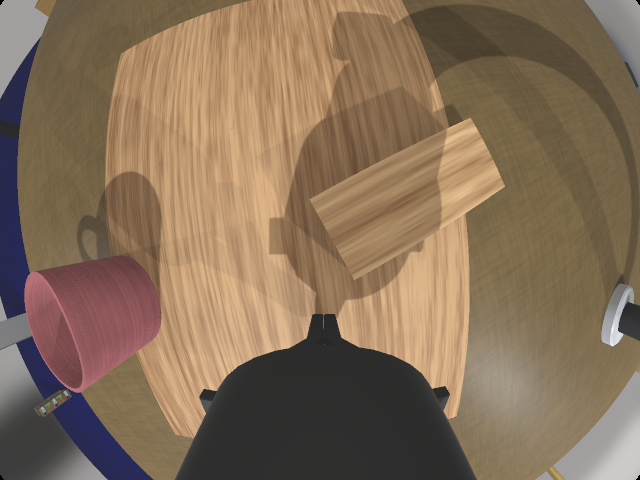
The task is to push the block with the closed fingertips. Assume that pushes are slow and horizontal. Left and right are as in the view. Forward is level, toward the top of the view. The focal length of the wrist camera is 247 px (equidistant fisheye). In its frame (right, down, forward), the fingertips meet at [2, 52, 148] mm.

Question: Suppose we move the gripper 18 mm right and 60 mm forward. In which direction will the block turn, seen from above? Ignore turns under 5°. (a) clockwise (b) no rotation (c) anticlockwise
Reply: a

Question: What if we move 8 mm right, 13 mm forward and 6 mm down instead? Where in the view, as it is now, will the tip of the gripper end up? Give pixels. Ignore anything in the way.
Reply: [337, 302]

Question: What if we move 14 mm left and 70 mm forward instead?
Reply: [299, 210]

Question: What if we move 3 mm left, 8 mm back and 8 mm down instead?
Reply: [319, 330]
